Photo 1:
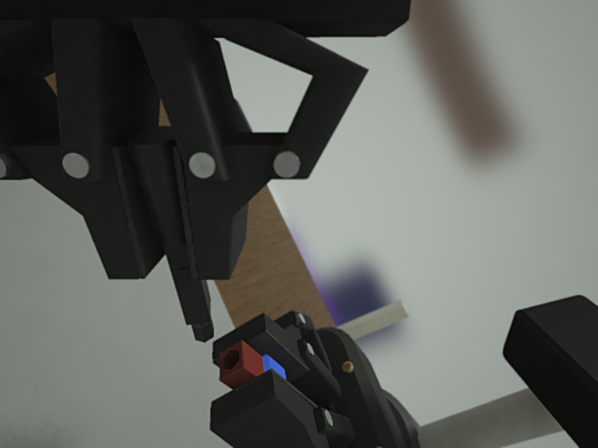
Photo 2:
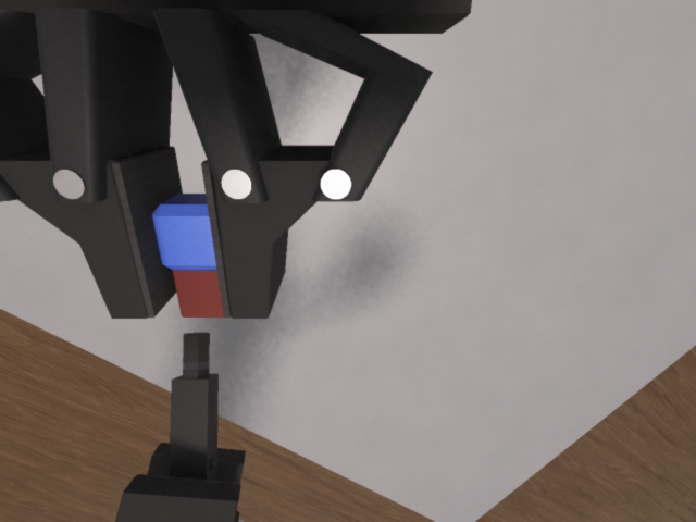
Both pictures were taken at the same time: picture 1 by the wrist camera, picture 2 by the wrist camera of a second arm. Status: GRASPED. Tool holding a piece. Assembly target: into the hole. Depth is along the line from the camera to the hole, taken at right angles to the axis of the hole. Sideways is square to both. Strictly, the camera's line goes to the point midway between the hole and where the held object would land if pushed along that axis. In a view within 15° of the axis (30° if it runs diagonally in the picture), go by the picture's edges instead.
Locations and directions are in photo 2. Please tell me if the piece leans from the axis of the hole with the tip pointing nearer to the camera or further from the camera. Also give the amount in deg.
28° further

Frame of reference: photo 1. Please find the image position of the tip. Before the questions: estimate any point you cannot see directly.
(204, 334)

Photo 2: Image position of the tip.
(196, 333)

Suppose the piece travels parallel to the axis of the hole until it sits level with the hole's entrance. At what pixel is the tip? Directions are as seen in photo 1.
(222, 348)

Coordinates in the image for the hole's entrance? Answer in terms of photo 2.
(211, 307)

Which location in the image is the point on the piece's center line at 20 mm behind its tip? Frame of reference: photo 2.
(194, 422)

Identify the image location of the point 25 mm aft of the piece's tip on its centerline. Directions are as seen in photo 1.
(188, 270)

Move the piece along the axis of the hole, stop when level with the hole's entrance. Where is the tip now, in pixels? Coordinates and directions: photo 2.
(190, 301)

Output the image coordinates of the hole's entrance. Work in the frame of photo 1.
(230, 359)

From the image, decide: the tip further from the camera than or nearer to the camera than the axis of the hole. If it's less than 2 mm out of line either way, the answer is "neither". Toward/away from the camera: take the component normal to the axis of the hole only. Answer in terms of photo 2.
Further

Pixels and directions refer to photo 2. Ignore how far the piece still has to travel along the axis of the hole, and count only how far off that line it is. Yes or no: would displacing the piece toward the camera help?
Yes

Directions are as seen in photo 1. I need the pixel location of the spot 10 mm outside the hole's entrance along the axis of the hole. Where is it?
(209, 342)

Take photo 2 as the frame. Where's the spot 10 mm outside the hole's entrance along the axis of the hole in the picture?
(217, 346)

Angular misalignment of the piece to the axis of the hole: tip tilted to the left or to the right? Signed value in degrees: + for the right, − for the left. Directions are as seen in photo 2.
10

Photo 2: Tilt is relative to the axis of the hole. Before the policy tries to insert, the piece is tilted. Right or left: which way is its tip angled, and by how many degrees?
Right, 10 degrees

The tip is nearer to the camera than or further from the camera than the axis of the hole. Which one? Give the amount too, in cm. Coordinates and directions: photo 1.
0.63 cm further

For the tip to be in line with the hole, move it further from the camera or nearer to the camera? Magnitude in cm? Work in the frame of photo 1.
0.63 cm nearer
